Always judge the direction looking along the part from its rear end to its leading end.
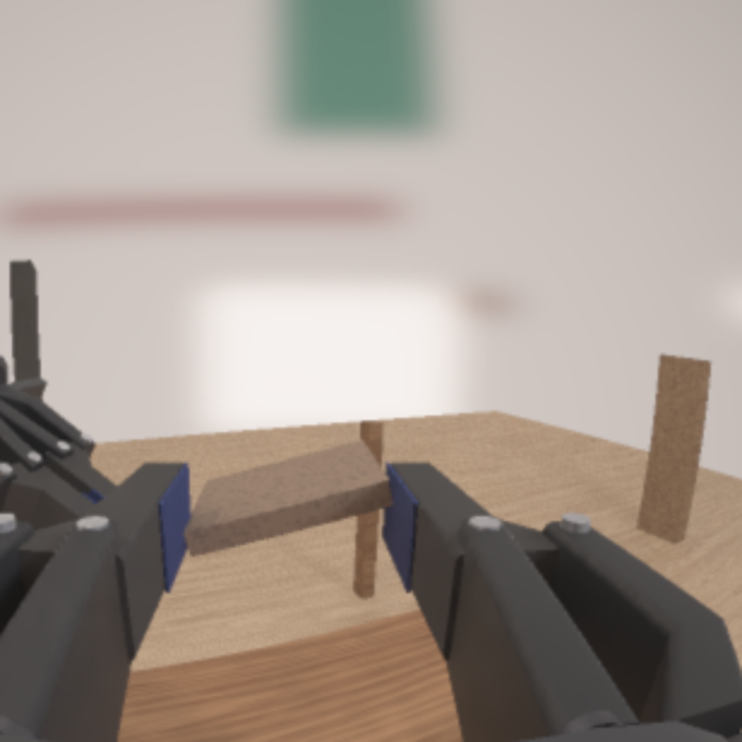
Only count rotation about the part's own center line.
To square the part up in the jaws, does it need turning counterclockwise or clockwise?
Clockwise
